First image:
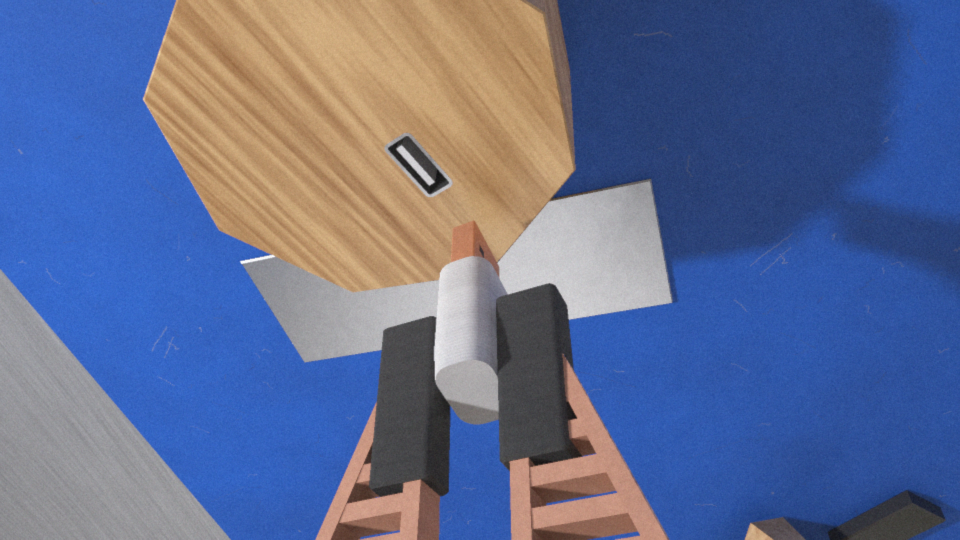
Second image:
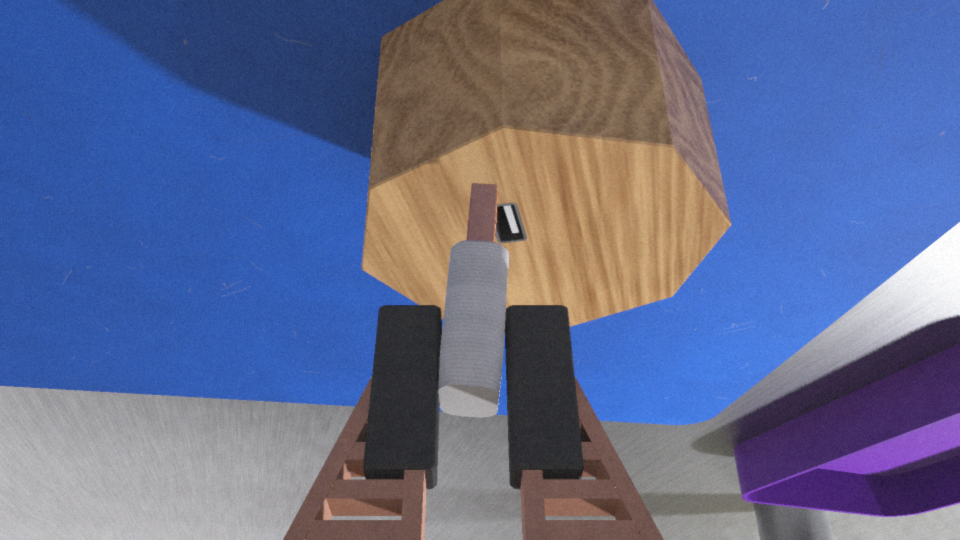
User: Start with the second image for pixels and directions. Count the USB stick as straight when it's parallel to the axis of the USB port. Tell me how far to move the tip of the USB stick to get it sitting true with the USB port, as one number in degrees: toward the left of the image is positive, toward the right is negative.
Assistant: 4°

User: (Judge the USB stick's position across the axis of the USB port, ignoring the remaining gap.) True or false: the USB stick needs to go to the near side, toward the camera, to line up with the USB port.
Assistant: False

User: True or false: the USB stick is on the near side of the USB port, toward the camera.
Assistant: True

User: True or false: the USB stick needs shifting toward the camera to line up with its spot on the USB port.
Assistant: False

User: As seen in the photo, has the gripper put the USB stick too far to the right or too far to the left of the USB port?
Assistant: It has put it too far to the left.

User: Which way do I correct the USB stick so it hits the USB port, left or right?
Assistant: right

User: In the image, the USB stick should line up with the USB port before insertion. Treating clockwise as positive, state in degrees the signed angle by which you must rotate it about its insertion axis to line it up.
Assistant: -13°
